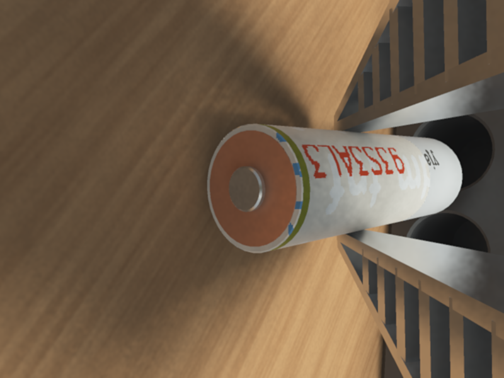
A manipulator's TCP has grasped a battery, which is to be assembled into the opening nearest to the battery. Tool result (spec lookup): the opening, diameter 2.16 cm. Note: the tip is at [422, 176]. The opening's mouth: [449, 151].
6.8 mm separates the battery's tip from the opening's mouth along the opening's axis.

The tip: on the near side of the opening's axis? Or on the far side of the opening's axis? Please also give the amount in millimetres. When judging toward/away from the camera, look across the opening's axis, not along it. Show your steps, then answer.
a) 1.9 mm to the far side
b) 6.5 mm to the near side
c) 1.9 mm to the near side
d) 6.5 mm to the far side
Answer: Tip at [422, 176], opening at [449, 151]
Gap along the axis ≈ 6.8 mm
Pushed straight in, it lands at [431, 178]
Its miss has a component of 6.7 px to the far side
Scale that way ≈ 3.56 px/mm
Offset = 6.7 / 3.56 = 1.9 mm
Final answer: a
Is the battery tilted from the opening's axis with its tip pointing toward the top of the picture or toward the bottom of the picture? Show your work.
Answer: Tip at [422, 176]
50 mm back along its center line: [319, 183]
If it were straight, that would be at [324, 152]
The difference has a component of 31.5 px toward the bottom of the picture
At about 5.18 px/mm, that's 31.5 / 5.18 = 6.1 mm
Its back end leans asin(6.1 / 50) = 7° that way, so its tip points toward the top of the picture
Final answer: up
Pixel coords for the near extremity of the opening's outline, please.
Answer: [488, 162]
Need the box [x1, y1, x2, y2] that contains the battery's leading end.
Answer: [387, 138, 462, 214]
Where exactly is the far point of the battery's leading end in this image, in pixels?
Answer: [388, 164]
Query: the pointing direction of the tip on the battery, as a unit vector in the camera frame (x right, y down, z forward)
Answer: [0.67, -0.05, 0.74]
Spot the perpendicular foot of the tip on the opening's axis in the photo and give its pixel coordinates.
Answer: [441, 147]
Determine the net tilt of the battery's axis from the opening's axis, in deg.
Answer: 7
